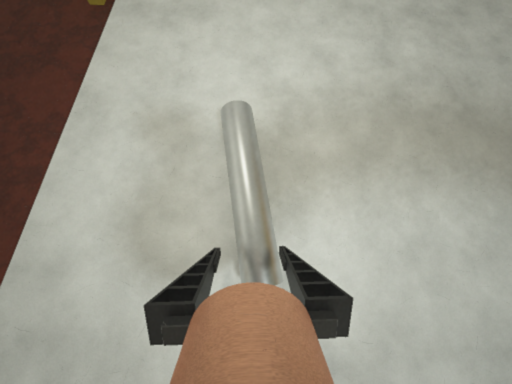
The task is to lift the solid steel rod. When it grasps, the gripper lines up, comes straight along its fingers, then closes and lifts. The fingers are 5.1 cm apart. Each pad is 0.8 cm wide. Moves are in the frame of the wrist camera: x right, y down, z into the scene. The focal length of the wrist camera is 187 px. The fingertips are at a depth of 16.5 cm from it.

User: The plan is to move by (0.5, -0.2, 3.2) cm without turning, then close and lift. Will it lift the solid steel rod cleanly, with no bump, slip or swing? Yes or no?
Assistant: No

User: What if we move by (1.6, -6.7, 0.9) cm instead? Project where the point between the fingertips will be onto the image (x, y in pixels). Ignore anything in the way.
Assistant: (267, 175)

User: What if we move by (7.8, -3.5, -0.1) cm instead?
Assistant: (339, 210)

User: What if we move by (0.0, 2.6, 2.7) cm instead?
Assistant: (250, 267)

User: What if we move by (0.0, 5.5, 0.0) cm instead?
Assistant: (249, 313)

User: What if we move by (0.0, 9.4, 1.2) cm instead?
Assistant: (250, 345)
